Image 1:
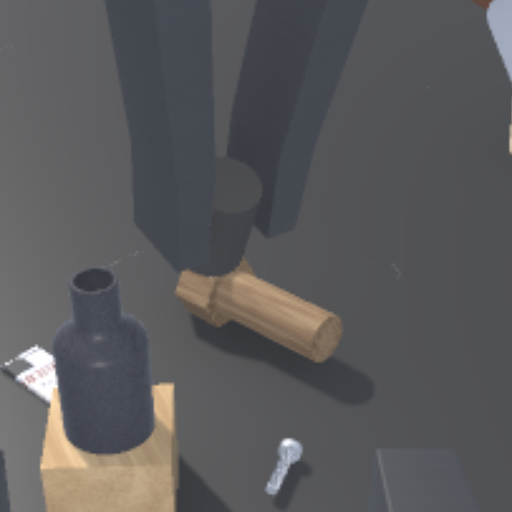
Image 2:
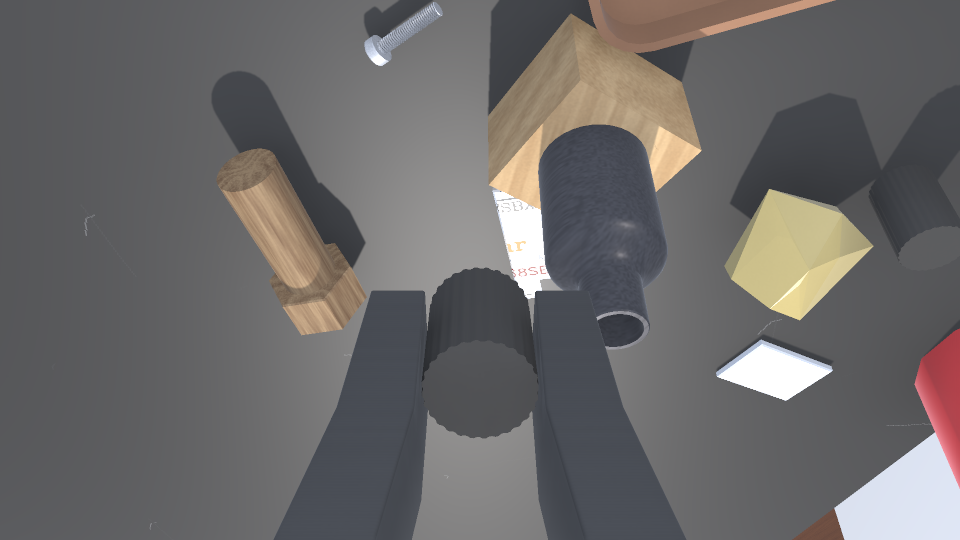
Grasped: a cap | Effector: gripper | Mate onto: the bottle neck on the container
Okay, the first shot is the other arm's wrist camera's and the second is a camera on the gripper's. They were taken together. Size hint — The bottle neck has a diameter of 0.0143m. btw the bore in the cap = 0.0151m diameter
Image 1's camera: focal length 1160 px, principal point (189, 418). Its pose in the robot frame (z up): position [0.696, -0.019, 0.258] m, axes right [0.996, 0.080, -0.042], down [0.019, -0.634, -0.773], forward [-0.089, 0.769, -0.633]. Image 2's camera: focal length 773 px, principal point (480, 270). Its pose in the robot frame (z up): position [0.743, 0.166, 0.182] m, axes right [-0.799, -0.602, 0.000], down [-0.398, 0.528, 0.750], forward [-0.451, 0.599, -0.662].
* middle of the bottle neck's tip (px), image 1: (93, 279)
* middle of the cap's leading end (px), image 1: (208, 249)
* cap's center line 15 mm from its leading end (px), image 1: (218, 214)
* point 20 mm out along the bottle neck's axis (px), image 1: (86, 216)
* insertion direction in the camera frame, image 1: [0.04, 0.77, 0.63]
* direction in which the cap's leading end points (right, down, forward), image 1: [-0.16, 0.51, 0.84]
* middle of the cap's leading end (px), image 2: (479, 312)
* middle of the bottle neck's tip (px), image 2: (616, 330)
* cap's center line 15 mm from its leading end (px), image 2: (479, 353)
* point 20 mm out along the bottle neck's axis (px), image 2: (628, 412)
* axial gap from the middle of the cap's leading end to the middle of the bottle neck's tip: 6.3 mm
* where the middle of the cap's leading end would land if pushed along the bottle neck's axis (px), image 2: (479, 287)
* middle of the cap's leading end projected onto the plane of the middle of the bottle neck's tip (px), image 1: (209, 269)
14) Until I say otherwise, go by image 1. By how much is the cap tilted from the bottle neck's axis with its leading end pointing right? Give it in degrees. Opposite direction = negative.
-10
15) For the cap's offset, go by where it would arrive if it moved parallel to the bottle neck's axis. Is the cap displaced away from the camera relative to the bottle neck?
Yes
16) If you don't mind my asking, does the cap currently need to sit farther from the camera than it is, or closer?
closer
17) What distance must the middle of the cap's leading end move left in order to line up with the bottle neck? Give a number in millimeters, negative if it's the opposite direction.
32.8
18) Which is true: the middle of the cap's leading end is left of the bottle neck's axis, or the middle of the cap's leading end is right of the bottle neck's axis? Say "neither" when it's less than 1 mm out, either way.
right
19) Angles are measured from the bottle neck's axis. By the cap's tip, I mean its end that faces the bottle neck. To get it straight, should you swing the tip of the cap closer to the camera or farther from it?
closer
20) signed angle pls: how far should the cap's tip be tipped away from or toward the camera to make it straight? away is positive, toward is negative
-20°
